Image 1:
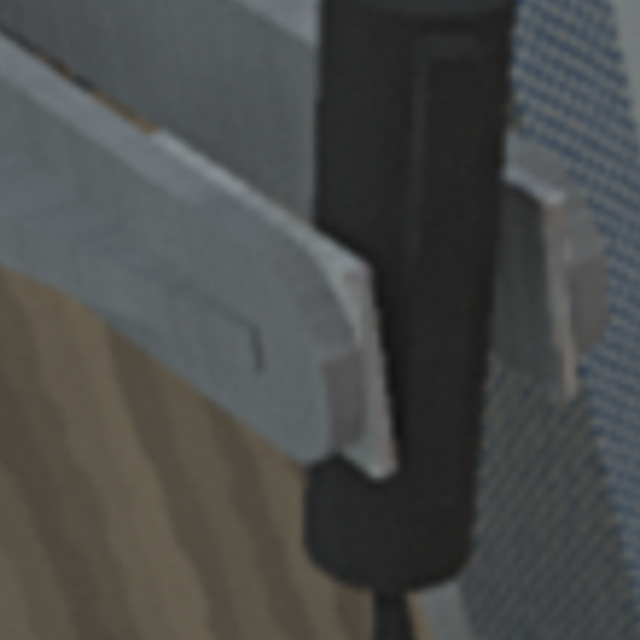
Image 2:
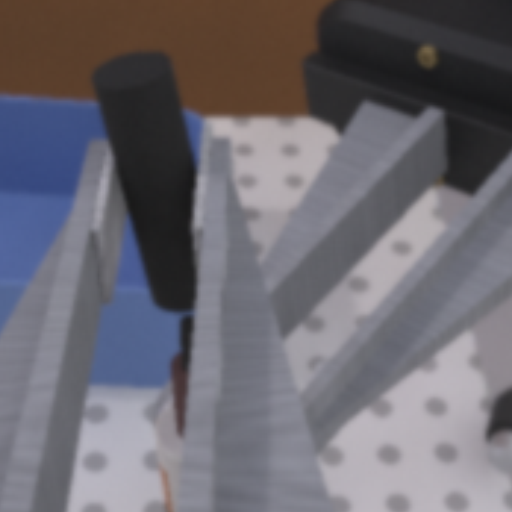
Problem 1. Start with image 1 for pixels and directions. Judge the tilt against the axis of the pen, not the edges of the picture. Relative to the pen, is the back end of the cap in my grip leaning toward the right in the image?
Yes
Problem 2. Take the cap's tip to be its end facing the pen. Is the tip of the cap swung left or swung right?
It's swung left.
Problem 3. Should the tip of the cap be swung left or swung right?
It should be swung right.
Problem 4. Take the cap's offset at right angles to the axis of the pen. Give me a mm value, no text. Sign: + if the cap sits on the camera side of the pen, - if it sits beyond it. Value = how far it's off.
1
